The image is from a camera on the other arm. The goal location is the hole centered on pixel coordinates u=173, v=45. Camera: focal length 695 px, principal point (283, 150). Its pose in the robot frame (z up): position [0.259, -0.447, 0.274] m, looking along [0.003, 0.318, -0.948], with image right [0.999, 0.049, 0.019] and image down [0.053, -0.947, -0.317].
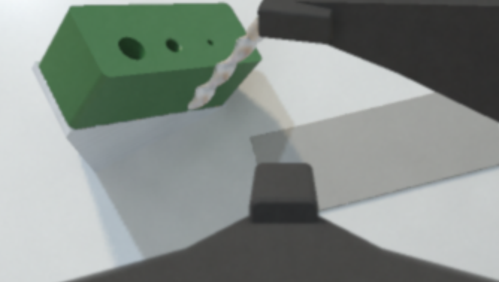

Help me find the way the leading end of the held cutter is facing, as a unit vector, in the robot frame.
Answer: [-0.49, -0.20, -0.85]
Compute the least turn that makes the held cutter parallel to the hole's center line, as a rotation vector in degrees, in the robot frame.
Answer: [-7, 4, 3]
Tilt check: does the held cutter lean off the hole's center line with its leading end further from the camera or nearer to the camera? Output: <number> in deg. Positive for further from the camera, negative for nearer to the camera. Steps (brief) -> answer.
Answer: If it were straight, the held cutter would be seen about 48° from end-on
It's seen about 40° from end-on
Its tail end leans 48 - 40 = 8° nearer to the camera, so its leading end points further from the camera
Answer: 8
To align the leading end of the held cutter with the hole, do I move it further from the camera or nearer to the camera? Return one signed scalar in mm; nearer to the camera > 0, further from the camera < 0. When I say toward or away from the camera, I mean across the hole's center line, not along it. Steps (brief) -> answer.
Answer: Leading end at (193, 104), hole at (173, 45)
Gap along the axis ≈ 10.5 mm
Pushed straight in, it lands at (178, 123)
Its miss has a component of 58.6 px nearer to the camera
Scale that way ≈ 1.91 px/mm
Offset = 58.6 / 1.91 = 30.7 mm
Answer: -30.7
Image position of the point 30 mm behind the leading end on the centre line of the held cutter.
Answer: (237, 54)
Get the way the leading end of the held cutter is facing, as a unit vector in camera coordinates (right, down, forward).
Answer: [-0.51, 0.43, 0.74]
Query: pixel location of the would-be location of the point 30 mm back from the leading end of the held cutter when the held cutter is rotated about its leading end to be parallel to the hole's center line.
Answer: (241, 45)
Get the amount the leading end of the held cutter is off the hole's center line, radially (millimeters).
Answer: 35.2 mm
